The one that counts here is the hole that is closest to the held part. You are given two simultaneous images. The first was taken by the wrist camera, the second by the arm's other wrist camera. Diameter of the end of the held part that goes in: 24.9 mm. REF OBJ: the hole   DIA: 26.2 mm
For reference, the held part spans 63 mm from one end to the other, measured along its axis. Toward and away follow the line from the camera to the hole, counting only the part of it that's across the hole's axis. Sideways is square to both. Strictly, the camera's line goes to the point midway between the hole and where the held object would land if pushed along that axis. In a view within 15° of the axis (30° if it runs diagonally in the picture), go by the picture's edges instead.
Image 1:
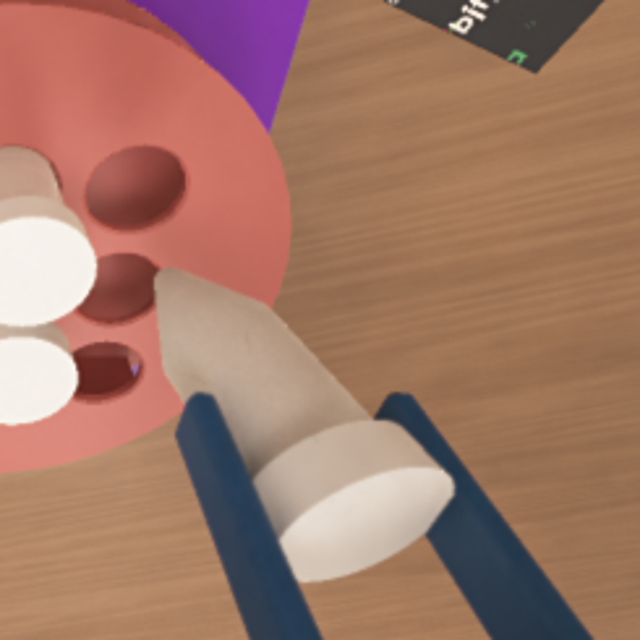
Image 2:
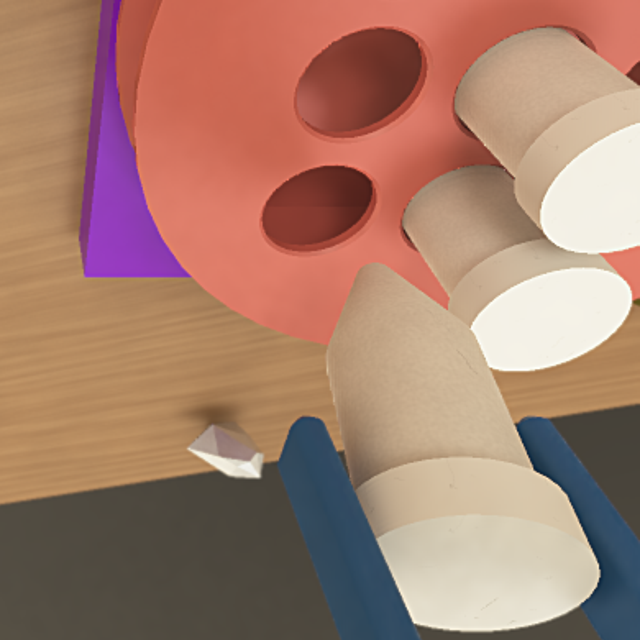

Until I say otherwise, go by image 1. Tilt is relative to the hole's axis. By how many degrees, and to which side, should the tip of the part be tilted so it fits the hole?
8° to the right
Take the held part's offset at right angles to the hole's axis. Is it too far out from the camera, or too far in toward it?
Too far out from the camera, 5.9 mm.
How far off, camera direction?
5.9 mm too far from the camera.
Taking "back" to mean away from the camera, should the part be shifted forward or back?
forward
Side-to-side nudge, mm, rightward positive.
3.0 mm
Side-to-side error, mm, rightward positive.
-3.0 mm
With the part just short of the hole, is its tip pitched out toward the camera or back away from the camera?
Out toward the camera
